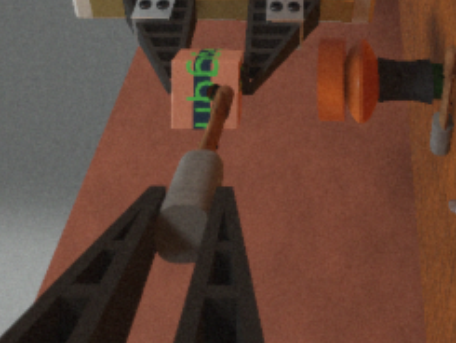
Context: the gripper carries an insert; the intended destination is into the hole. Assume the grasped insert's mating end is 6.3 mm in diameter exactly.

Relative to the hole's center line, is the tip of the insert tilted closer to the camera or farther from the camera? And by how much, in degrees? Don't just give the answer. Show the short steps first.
If it were straight, the insert would be seen about 19° from end-on
It's seen about 19° from end-on
Its tail end leans 19 - 19 = 0°
Answer: 0°

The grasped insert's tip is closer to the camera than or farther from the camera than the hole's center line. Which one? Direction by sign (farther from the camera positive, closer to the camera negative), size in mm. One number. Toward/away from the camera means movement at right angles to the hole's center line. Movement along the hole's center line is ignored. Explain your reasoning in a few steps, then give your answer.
Tip at (225, 93), hole at (216, 93)
Gap along the axis ≈ 7.5 mm
Pushed straight in, it lands at (227, 86)
Its miss has a component of 9.9 px closer to the camera
Scale that way ≈ 2.66 px/mm
Offset = 9.9 / 2.66 = 3.7 mm
Answer: -3.7
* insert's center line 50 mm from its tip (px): (207, 153)
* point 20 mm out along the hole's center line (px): (209, 112)
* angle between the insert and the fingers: 0°
